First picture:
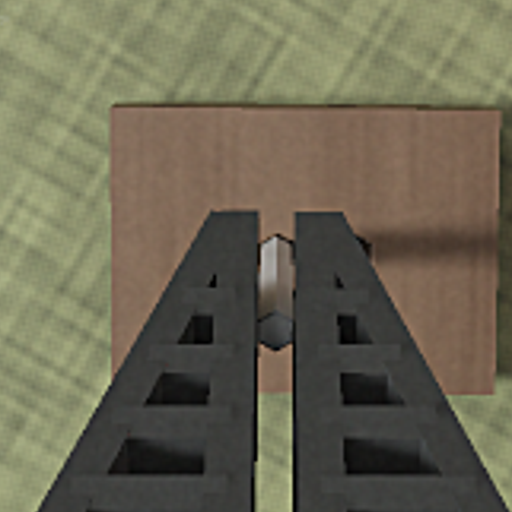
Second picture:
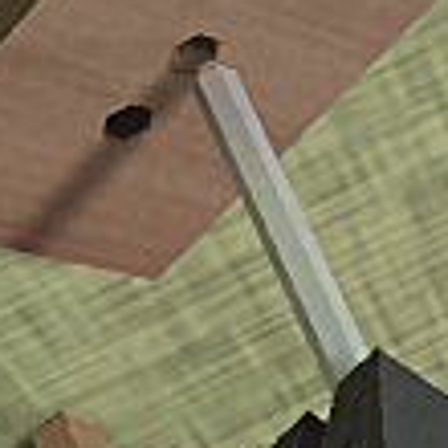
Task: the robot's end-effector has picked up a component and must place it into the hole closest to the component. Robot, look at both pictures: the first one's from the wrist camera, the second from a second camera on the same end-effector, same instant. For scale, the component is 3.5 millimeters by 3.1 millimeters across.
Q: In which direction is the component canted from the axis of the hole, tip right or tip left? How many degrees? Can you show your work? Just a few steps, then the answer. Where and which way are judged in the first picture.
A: Tip at [276, 252]
30 mm back along its center line: [275, 299]
If it were straight, that would be at [275, 299]
The difference has a component of 0.0 px left
At about 11.1 px/mm, that's 0.0 / 11.1 = 0.0 mm
Its tail end leans asin(0.0 / 30) = 0° that way
=> 0 degrees
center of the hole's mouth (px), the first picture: [278, 254]
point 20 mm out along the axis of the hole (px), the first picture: [278, 283]
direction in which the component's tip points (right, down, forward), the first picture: [-0.05, -0.10, 0.99]
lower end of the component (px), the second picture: [212, 78]
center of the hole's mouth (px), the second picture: [193, 55]
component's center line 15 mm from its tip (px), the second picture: [284, 233]
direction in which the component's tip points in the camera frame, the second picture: [-0.41, -0.78, 0.47]
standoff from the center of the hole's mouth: 2.5 mm
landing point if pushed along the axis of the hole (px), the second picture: [200, 54]
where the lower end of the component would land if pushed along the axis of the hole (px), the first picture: [276, 249]
